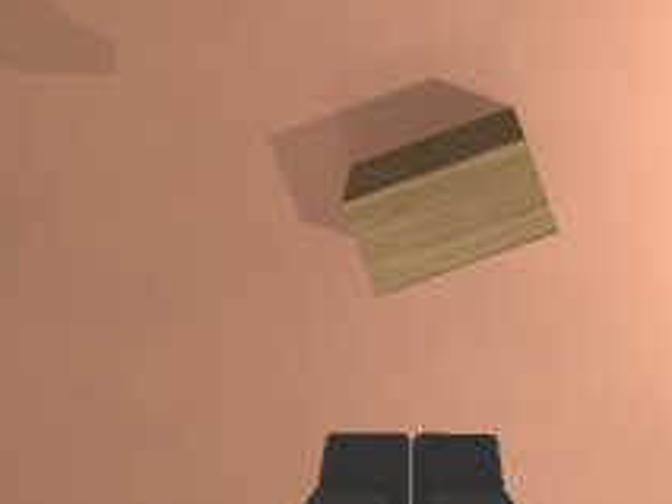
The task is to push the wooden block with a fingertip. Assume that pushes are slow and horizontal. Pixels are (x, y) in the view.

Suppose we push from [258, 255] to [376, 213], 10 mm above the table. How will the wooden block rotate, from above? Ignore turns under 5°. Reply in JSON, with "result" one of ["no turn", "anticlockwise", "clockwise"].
{"result": "no turn"}

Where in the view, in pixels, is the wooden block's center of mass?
[448, 196]

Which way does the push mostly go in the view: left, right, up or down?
right
